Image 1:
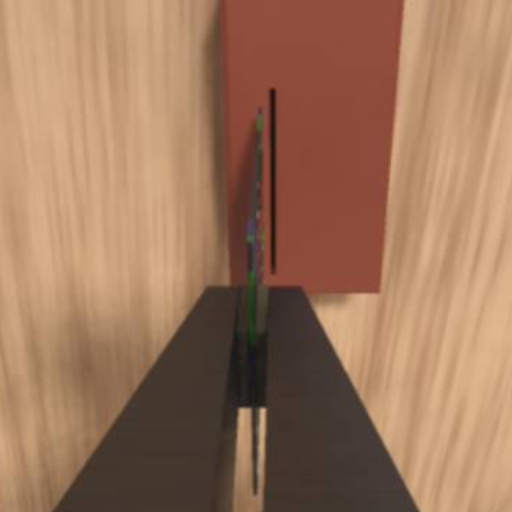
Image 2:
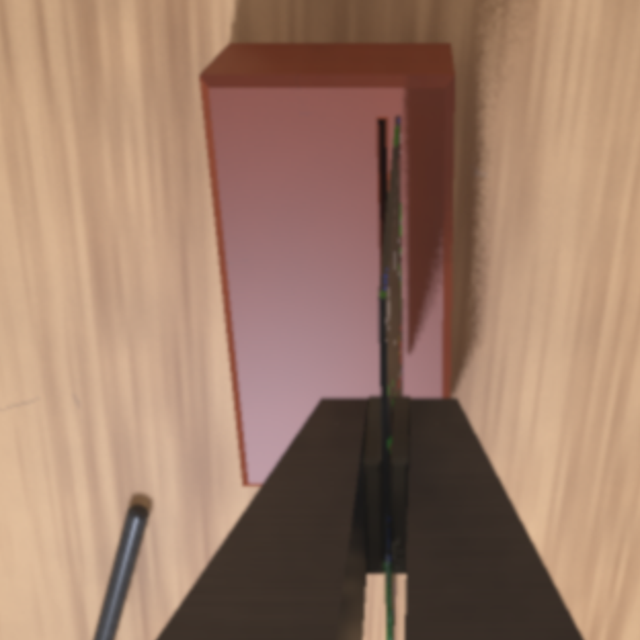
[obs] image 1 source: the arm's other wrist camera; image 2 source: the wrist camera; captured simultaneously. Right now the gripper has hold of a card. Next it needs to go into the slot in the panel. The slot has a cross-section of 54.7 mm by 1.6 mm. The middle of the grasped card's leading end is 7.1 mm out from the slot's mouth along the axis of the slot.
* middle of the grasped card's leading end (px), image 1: (261, 206)
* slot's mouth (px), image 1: (272, 188)
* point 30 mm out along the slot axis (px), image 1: (272, 230)
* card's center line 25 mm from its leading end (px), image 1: (259, 242)
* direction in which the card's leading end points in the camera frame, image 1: [0.00, -0.52, 0.85]
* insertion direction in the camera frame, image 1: [0.00, -0.52, 0.85]
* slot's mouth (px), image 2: (384, 261)
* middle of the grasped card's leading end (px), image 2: (399, 261)
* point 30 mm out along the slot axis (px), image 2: (379, 321)
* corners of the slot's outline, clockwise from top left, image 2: (377, 122), (386, 122), (391, 383), (383, 383)
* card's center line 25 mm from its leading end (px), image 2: (397, 312)
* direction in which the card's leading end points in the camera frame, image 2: [0.00, -0.52, 0.85]
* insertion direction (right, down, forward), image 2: [0.00, -0.52, 0.85]
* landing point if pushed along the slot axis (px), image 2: (400, 249)
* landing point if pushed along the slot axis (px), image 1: (262, 197)
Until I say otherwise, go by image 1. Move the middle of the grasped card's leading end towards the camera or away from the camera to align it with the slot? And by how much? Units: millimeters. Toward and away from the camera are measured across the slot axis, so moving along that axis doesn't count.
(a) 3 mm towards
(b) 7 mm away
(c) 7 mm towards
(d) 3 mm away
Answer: a
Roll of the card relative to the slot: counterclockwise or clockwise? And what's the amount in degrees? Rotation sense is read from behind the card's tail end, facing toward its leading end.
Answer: 0 degrees
